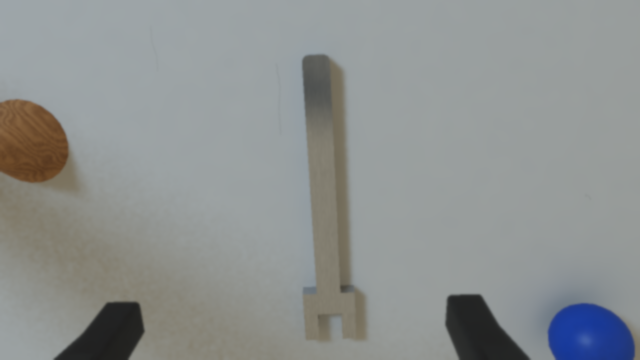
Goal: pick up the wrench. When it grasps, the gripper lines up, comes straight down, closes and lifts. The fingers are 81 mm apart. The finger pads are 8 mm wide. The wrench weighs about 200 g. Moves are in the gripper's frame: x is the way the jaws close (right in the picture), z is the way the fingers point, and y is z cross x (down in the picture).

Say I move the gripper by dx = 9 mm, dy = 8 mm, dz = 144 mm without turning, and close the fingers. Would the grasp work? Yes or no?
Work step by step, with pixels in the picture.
Open fingertips: [255, 177] and [396, 173]
Their height above the table: 5 mm
Way in: clear.
The fingers overlap it by 4 mm from their tips.
Width at the pads: 14 mm
Once gripped, the pads press on it head-on.
Weight: about 200 g
Center of mass: [324, 222], 29 mm horizontally from the middle of where it's gripped
The pads can hold that.
Answer: Yes

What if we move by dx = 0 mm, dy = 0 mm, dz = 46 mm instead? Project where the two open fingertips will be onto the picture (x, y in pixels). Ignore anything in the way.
[190, 241] and [413, 236]

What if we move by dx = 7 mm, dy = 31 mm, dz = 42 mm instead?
[214, 320] and [429, 315]

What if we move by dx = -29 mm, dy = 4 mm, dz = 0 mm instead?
[38, 332] and [335, 326]
